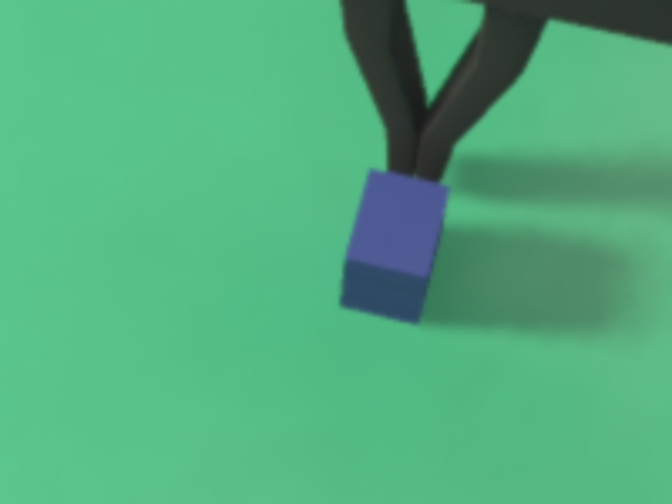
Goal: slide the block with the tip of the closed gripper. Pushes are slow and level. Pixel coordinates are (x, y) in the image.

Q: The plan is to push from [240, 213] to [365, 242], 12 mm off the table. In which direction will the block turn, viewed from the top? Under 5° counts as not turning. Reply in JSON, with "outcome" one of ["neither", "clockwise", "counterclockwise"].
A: {"outcome": "neither"}
